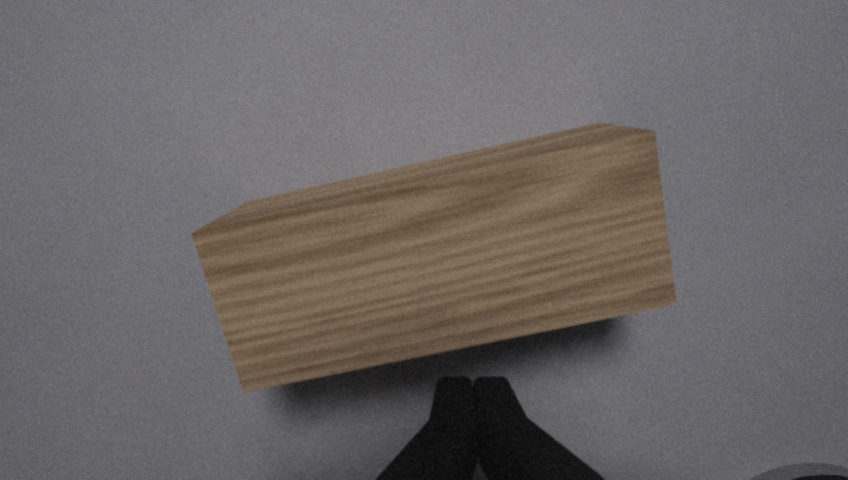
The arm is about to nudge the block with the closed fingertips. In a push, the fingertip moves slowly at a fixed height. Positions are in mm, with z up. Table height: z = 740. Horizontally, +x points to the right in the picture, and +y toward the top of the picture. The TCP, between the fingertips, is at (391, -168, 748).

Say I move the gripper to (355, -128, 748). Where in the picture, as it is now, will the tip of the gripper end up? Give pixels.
(315, 235)

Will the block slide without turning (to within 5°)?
No.

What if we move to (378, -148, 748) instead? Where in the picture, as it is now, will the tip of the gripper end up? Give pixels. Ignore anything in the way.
(417, 323)

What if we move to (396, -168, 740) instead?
(492, 387)
